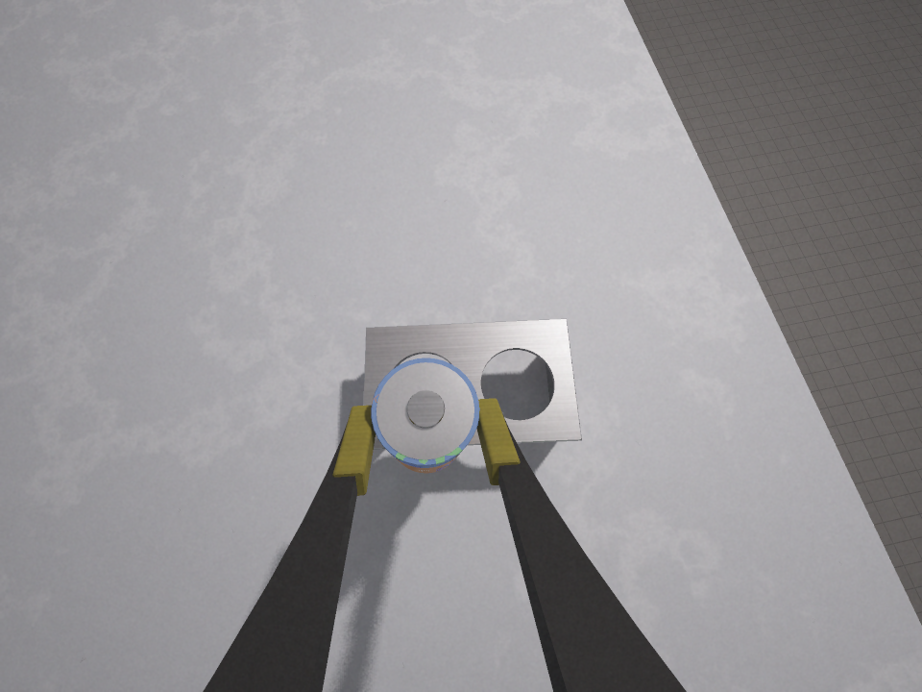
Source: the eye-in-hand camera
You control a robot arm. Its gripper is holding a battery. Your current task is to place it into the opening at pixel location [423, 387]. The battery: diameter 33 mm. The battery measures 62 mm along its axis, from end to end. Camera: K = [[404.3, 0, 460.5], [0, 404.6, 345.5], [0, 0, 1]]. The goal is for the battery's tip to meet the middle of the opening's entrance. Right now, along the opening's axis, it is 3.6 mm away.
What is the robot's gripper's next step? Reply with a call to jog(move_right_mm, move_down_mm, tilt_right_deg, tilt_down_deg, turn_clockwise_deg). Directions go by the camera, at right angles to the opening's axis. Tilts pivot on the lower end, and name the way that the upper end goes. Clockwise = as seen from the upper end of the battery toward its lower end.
jog(-2.5, -22.3, -5, 2, 0)

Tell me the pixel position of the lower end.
[426, 434]

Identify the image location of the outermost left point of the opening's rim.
[387, 387]

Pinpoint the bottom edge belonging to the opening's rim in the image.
[422, 424]

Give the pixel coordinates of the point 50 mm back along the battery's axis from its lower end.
[426, 415]

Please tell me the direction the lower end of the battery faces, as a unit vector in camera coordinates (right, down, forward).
[-0.07, 0.33, 0.94]

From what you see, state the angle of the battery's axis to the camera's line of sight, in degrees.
7 degrees

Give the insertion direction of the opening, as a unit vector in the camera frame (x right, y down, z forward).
[0.02, 0.30, 0.95]

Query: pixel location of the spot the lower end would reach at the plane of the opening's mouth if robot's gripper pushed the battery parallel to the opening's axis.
[427, 435]
